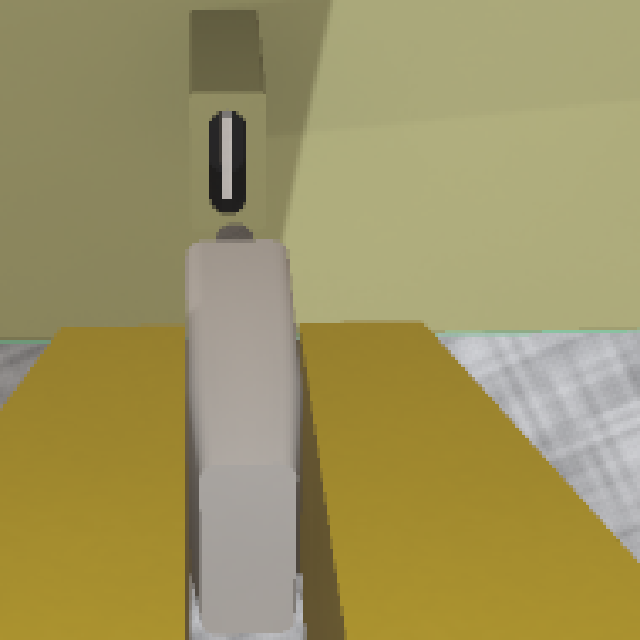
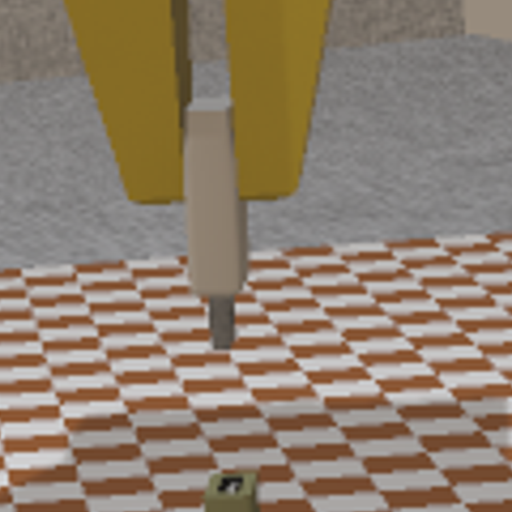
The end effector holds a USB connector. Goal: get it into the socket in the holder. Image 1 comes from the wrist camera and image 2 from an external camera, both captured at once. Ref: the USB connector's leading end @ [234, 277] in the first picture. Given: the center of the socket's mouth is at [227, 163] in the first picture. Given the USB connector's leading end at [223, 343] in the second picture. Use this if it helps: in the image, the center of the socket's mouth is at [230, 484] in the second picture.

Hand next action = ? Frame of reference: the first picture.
It's lined up and straight, so slide it straight in.
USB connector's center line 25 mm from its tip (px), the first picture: [246, 507]
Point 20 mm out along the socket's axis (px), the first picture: [234, 300]
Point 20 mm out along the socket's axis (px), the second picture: [221, 319]
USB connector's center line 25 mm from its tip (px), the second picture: [212, 135]
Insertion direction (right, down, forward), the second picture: [0.05, 1.00, 0.07]
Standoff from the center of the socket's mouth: 17.1 mm
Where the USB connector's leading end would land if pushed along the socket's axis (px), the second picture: [231, 484]
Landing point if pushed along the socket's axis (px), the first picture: [228, 162]
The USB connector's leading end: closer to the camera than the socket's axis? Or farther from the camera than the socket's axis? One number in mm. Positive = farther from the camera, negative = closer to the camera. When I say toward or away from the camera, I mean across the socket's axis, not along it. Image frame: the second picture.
0.0
